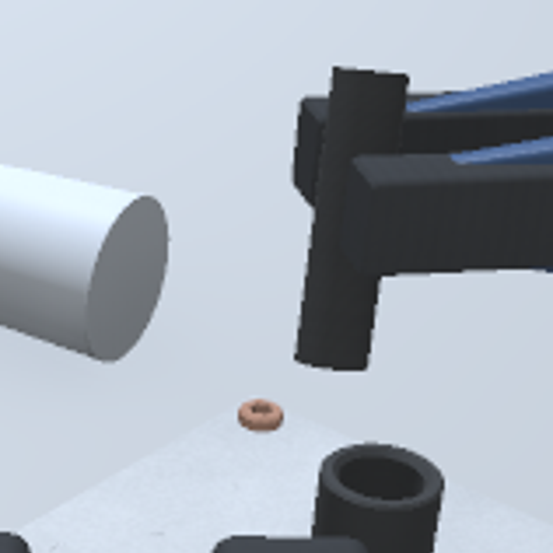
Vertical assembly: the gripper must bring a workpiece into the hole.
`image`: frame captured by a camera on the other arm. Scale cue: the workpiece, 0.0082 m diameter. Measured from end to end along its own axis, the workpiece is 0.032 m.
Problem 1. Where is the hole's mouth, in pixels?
(382, 473)
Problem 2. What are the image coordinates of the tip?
(330, 364)
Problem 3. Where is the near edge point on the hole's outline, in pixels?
(379, 495)
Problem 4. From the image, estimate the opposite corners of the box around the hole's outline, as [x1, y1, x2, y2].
[338, 451, 426, 496]
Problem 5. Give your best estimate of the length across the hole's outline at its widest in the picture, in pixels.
88
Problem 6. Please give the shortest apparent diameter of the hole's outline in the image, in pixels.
44
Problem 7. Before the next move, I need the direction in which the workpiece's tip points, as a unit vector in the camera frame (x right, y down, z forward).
[-0.10, 0.96, 0.26]
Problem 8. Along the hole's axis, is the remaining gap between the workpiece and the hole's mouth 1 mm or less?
No
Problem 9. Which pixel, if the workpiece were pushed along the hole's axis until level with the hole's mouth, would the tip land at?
(319, 456)
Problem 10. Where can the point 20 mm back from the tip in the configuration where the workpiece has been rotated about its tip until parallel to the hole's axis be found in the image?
(352, 195)
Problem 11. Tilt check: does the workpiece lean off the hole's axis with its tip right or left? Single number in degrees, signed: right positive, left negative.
-0.3
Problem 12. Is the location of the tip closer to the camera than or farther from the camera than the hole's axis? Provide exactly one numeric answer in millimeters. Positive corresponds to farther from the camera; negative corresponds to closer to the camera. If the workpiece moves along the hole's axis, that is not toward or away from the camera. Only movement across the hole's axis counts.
+2.0
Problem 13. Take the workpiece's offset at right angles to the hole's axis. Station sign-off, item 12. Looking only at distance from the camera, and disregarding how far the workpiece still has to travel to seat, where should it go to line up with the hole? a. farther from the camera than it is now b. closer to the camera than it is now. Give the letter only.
b
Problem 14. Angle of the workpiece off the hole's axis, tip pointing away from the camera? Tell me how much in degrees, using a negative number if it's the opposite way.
-18.8
